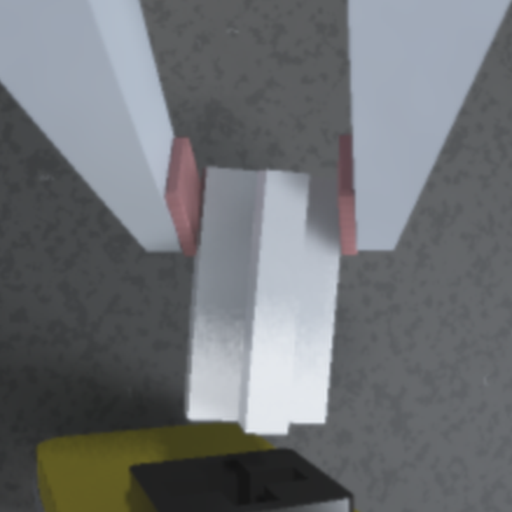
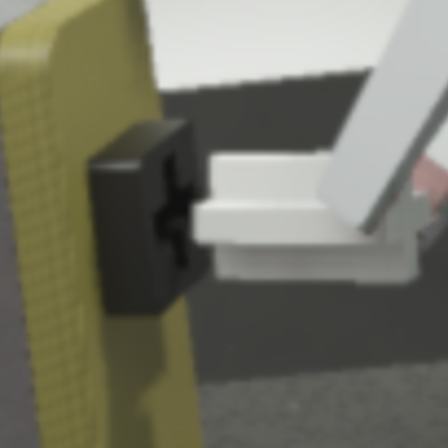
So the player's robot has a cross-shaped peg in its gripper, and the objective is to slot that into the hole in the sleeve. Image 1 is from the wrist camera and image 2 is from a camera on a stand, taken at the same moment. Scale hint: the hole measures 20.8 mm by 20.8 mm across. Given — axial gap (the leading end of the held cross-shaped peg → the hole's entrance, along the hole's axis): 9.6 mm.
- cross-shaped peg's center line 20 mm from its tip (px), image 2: (326, 216)
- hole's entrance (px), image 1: (235, 481)

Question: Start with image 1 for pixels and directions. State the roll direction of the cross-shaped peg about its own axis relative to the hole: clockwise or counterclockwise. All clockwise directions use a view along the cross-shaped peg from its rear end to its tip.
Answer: clockwise

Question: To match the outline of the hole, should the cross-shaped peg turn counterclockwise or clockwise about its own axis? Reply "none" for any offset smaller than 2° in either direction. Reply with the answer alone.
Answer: counterclockwise
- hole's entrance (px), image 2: (175, 215)

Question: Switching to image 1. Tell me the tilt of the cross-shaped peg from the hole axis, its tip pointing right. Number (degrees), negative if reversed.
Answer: -5

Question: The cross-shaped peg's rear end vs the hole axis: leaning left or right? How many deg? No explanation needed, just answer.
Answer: 5° right
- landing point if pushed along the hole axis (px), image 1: (255, 479)
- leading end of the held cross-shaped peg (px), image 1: (254, 416)

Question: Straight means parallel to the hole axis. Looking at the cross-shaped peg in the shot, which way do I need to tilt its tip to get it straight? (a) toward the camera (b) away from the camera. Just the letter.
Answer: b

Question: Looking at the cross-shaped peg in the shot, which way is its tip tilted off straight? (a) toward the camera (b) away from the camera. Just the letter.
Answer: a
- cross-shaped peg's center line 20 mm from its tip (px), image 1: (264, 279)
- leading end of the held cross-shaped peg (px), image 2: (220, 215)
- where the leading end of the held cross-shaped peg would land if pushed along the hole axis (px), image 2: (169, 217)

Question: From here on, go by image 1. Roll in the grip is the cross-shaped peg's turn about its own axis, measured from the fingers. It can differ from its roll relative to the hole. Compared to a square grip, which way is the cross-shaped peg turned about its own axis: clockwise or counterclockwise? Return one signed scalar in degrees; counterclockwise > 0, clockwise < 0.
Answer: 17

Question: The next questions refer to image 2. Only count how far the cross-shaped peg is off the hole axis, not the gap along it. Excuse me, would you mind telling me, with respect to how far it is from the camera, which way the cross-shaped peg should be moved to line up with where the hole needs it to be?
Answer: Farther from the camera
